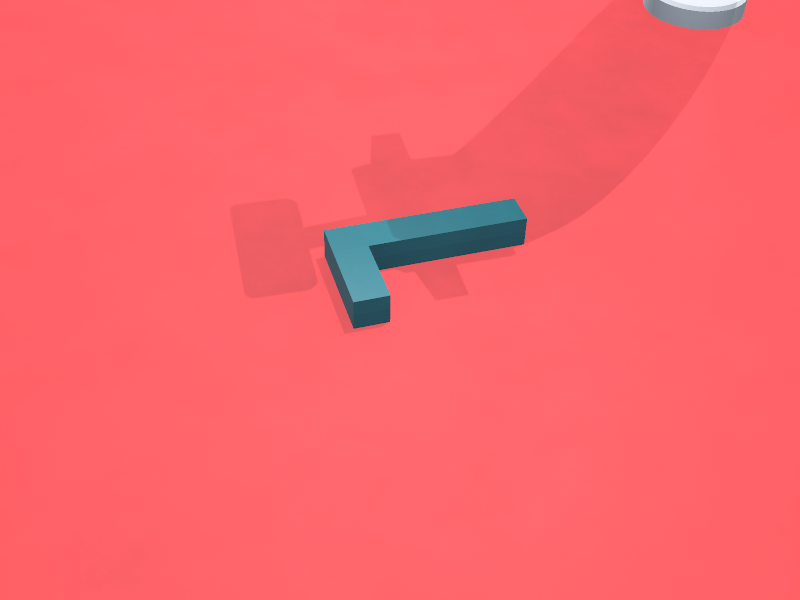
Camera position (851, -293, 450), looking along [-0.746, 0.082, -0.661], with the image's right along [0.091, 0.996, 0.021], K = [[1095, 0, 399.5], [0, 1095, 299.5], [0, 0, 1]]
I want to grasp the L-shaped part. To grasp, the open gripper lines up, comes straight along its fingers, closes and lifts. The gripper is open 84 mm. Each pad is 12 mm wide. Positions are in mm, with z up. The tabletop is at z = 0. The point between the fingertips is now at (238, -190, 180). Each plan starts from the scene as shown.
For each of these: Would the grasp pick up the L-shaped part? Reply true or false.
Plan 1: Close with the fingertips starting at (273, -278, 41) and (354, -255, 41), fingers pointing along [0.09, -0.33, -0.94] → false
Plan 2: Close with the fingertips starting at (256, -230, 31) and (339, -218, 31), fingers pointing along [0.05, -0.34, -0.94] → false
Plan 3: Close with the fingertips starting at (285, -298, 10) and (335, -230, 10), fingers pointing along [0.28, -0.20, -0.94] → true
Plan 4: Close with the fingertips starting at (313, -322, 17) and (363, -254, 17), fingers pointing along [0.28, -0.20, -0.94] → false
